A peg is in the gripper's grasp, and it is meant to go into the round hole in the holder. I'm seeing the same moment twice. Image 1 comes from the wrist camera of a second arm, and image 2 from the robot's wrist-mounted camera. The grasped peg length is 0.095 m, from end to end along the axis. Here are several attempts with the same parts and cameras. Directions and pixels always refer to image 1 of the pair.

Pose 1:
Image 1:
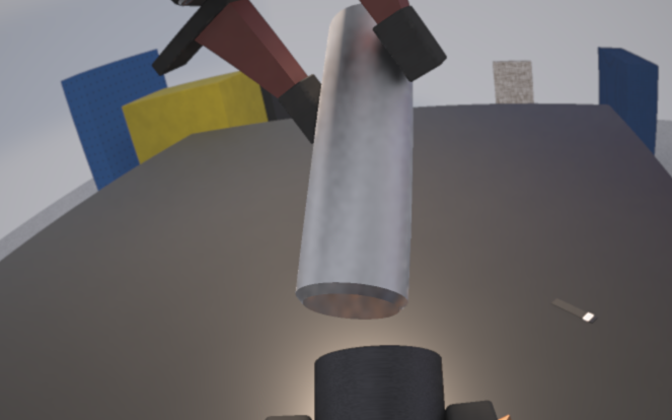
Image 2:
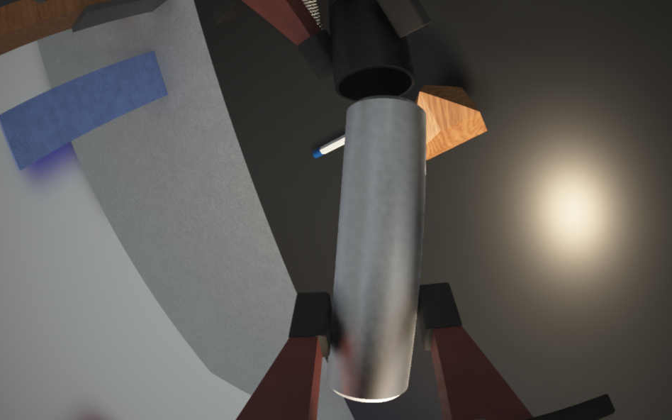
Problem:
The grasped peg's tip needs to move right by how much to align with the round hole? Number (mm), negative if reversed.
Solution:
+6.1
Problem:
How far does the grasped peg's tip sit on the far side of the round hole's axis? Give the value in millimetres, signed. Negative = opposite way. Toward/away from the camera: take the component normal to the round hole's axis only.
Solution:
-3.4
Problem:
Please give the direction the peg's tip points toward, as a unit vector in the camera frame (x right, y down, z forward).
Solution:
[-0.10, 0.96, -0.27]

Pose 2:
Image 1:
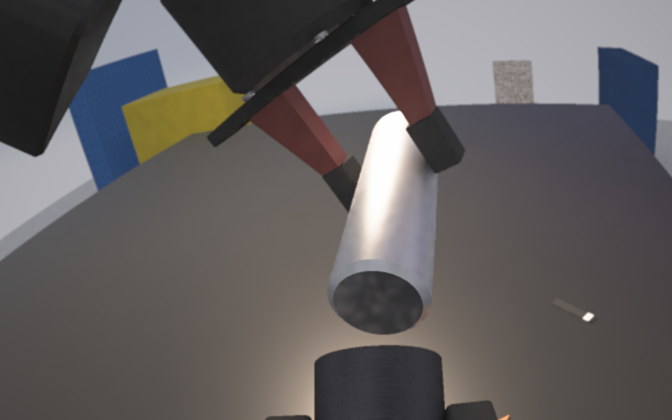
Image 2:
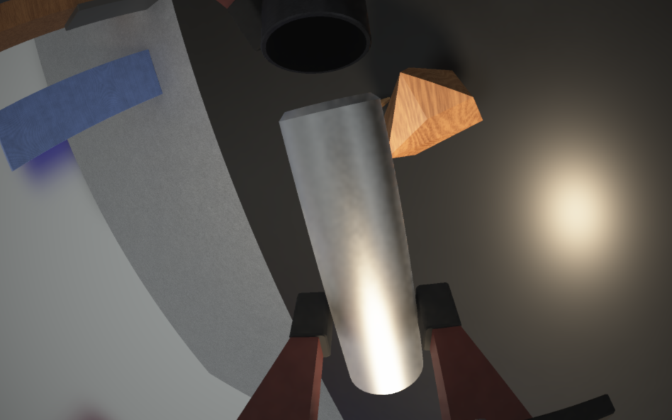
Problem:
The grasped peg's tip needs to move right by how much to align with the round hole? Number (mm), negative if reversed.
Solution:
-0.5
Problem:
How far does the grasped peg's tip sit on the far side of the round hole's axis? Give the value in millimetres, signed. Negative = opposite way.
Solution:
+3.5
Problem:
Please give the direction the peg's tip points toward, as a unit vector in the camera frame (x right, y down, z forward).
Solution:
[-0.21, 0.70, -0.69]

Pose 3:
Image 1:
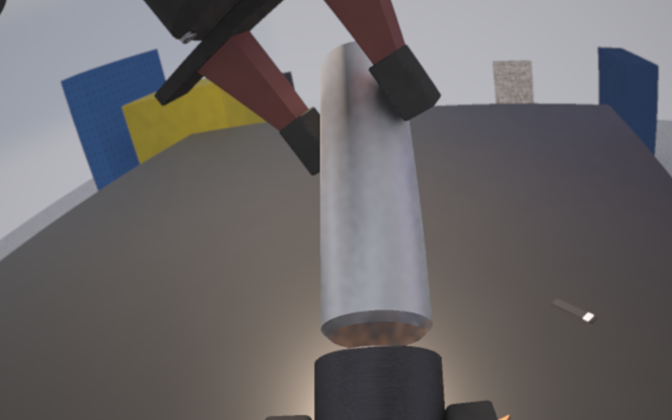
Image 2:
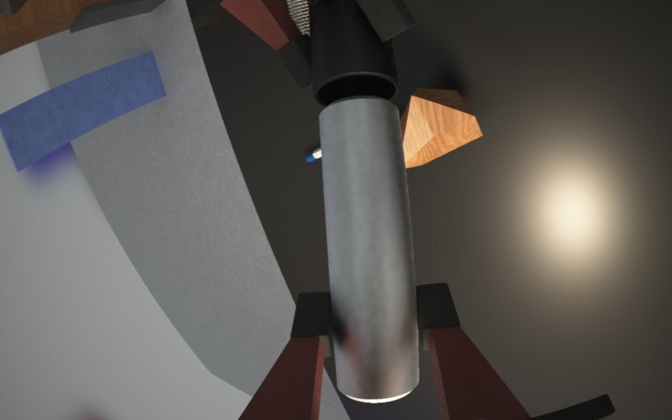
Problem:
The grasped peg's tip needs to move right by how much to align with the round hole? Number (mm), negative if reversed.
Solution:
0.0
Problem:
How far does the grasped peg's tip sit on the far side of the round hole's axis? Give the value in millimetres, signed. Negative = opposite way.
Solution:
0.0
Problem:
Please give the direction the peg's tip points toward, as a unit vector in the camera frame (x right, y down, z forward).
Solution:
[0.00, 0.93, -0.37]

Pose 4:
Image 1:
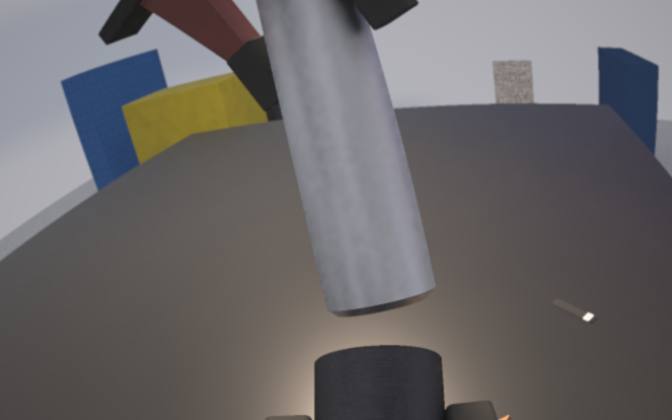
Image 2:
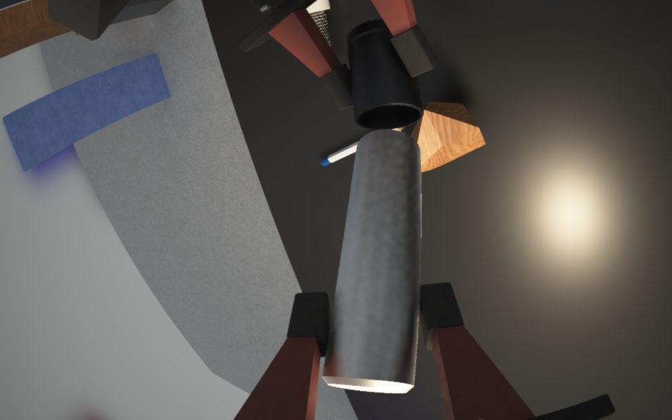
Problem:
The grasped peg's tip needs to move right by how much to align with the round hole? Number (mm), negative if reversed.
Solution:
-1.8
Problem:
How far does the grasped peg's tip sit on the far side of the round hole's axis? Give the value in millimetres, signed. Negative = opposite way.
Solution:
-1.0
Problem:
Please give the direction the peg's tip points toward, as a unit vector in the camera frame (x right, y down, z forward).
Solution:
[0.22, 0.97, 0.08]

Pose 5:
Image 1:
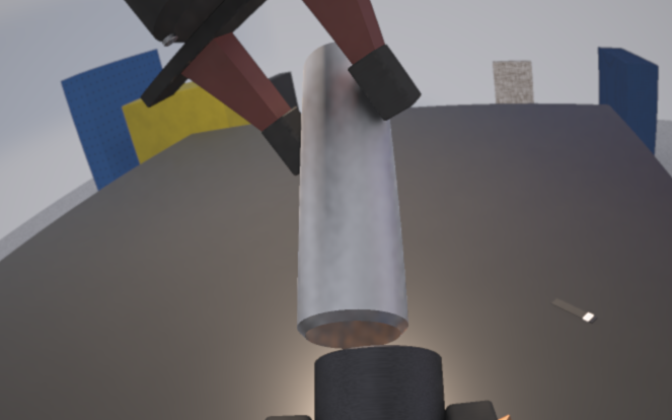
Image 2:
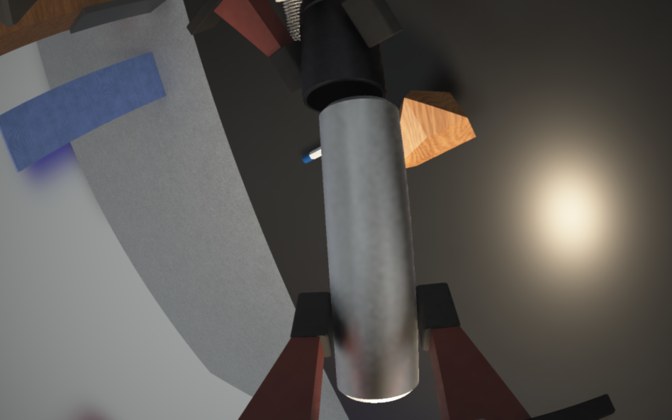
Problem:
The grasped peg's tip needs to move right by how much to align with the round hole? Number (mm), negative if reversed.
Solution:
+5.9
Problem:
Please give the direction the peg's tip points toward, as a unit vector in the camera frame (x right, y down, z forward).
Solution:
[0.00, 0.93, -0.37]

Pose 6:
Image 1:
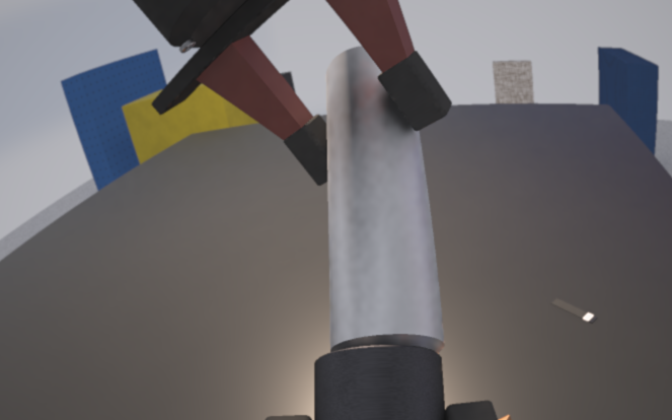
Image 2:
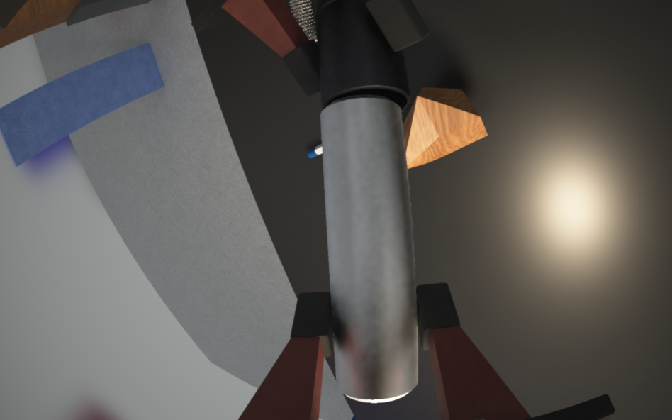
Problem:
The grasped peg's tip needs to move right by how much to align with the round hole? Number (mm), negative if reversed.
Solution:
-2.4
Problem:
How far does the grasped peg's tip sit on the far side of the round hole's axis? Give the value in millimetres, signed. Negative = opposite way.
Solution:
-0.8
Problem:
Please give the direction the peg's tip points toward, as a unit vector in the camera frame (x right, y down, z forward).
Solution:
[0.01, 0.93, -0.36]
